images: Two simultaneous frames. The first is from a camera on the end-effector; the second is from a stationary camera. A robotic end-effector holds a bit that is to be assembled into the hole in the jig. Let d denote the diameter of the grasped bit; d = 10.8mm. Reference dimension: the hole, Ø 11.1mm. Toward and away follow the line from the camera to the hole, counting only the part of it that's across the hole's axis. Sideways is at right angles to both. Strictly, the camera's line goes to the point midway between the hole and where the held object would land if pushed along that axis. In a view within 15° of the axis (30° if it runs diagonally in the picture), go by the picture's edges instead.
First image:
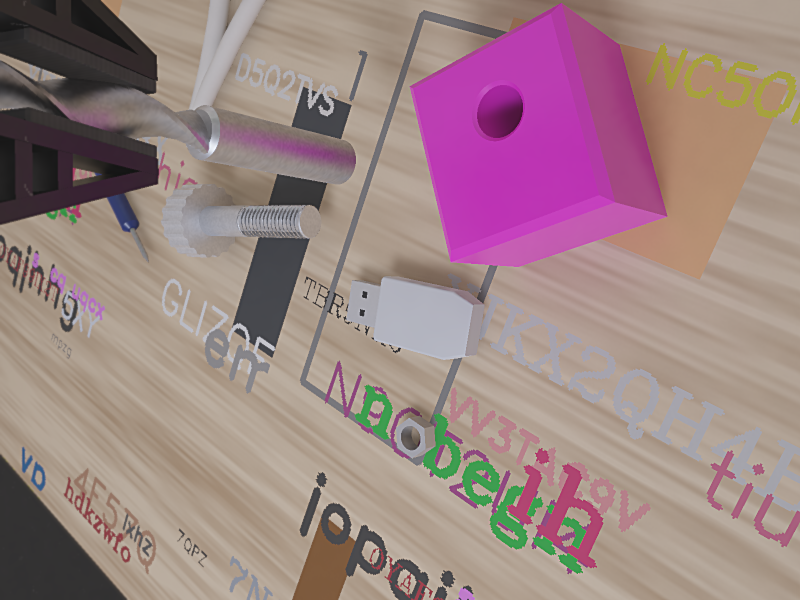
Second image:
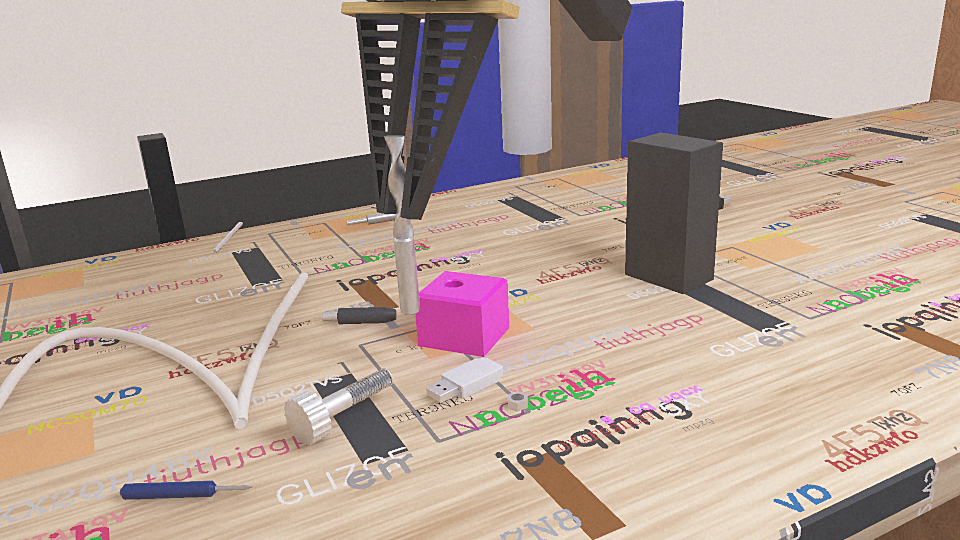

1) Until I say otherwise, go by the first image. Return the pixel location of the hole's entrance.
(497, 110)
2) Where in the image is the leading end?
(341, 162)
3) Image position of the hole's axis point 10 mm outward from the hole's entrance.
(472, 100)
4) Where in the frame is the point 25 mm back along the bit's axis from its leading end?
(266, 146)
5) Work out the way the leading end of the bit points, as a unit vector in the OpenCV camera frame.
[0.60, -0.01, 0.80]
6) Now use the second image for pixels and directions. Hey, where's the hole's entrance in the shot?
(453, 283)
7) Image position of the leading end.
(410, 311)
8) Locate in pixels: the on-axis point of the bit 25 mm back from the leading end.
(406, 269)
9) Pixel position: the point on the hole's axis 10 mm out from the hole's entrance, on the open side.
(452, 267)
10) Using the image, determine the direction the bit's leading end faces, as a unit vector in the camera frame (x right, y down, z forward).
[0.05, 0.93, 0.37]
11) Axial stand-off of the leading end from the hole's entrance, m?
0.0001 m
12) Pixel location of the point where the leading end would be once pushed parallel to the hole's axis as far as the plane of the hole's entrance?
(410, 312)
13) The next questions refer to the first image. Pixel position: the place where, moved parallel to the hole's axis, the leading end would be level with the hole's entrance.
(342, 162)
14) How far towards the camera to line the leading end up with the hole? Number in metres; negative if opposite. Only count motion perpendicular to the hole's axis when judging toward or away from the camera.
0.0384
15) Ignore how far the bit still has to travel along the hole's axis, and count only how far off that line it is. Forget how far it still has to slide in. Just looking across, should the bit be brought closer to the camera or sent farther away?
closer
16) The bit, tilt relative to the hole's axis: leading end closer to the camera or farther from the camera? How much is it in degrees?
0°
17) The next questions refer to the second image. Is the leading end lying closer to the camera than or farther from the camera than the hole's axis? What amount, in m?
0.0352 m closer
